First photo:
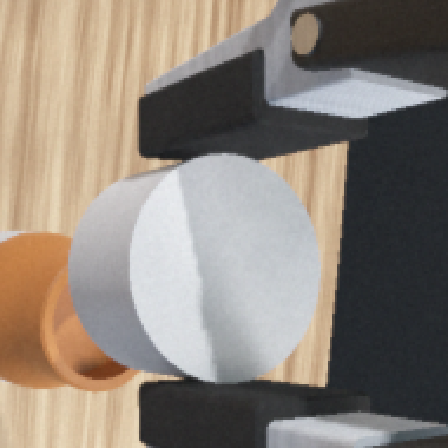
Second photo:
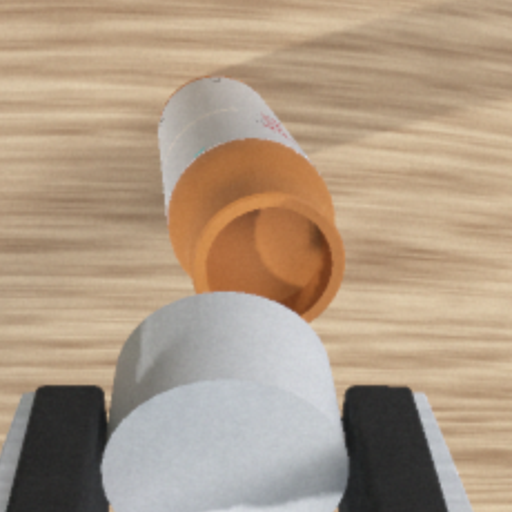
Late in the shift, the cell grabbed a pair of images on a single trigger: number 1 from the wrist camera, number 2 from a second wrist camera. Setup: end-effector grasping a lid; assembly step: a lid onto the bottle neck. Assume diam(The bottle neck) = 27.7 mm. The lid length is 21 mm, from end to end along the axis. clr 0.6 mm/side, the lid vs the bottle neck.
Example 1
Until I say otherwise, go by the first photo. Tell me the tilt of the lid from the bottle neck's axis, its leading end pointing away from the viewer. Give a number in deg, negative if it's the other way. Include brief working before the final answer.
If it were straight, the lid would be seen about 36° from end-on
It's seen about 29° from end-on
Its tail end leans 36 - 29 = 7° toward the viewer, so its leading end points away from the viewer
=> +7

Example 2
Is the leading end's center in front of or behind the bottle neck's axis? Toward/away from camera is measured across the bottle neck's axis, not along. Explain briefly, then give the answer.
The first photo: leading end at [160, 272], bottle neck at [104, 321]
The second photo: leading end at [222, 383], bottle neck at [269, 268]
Let g be the gap along the axis, d the offset away from the first photo's camera, and s the offset downward in the first photo
s ≈ -9.9 mm
In the first photo it looks 7.4 mm out along the axis: 0.55 g + 0.84 d + 0.05 s = 7.4
In the second photo it looks 13.7 mm out along the axis: 0.4 g - 0.81 d + 0.43 s = 13.7
Solving: g = 27.5 mm, d = -8.6 mm
=> in front

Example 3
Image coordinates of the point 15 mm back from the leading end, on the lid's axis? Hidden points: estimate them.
[210, 269]

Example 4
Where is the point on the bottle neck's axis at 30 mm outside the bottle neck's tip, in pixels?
[202, 338]

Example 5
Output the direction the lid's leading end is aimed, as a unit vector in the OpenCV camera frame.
[-0.50, 0.00, 0.87]

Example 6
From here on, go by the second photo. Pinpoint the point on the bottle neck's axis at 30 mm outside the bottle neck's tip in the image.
[299, 346]

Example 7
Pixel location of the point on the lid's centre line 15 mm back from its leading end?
[224, 450]

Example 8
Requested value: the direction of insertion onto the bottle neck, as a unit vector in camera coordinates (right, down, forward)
[-0.07, -0.56, 0.82]

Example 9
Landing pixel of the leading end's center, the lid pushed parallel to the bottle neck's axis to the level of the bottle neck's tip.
[208, 306]

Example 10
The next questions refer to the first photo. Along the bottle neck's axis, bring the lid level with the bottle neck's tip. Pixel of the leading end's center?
[73, 265]

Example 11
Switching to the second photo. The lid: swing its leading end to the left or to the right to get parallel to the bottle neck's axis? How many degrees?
left, 6°
